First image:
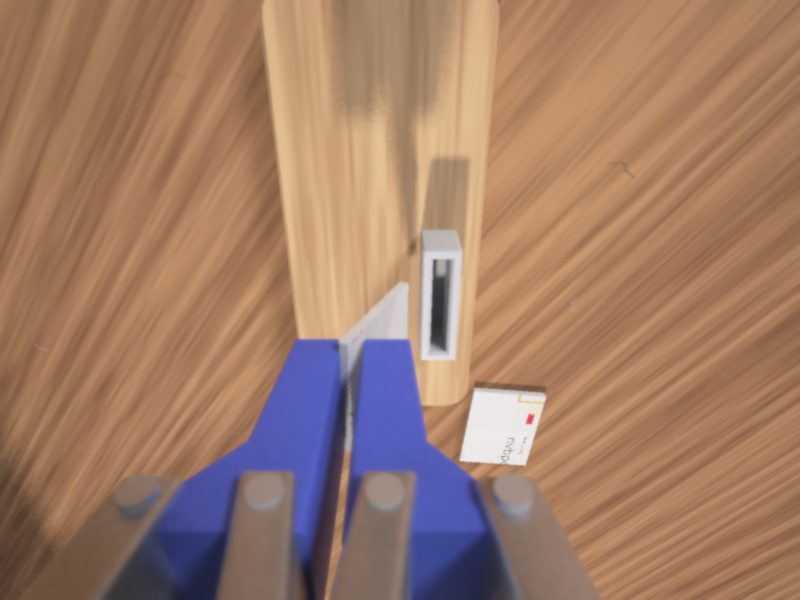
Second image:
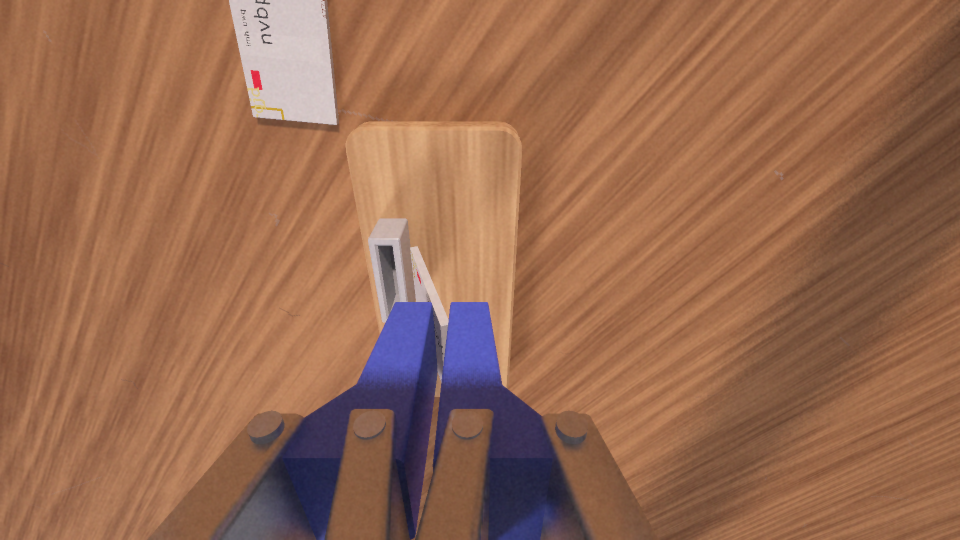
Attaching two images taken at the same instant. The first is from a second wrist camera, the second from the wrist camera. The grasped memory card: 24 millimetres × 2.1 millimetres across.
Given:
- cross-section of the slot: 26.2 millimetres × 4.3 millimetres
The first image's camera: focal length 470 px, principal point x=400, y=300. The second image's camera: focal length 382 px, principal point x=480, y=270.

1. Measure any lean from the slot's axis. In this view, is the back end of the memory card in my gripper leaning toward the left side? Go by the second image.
No

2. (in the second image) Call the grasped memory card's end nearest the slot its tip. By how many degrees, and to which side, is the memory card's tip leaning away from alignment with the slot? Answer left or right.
21 degrees, left

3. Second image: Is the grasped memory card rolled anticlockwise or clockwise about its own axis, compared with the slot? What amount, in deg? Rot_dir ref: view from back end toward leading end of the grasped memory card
0°
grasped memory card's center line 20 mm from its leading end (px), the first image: x=371, y=368
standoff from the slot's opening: 3.2 mm
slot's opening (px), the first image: x=440, y=309
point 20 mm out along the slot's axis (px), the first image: x=447, y=355
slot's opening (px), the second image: x=390, y=284
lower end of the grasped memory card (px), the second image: x=417, y=280

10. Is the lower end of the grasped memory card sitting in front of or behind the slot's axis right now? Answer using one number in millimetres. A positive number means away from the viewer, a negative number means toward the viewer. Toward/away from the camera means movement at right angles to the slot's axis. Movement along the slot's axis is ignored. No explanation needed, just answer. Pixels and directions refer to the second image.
-6.3

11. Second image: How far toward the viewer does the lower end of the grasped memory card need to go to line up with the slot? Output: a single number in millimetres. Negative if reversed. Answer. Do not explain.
-6.3
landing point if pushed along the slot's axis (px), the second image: x=418, y=274
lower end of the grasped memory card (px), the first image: x=403, y=327
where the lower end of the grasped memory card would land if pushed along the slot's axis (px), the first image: x=403, y=321
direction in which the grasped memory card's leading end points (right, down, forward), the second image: [-0.34, -0.57, 0.75]
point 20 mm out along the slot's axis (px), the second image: x=375, y=326
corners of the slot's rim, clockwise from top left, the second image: x=377, y=246, x=392, y=246, x=401, y=317, x=388, y=317
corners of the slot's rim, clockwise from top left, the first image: x=433, y=260, x=451, y=260, x=446, y=353, x=429, y=353
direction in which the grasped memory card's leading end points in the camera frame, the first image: [0.34, -0.37, 0.87]
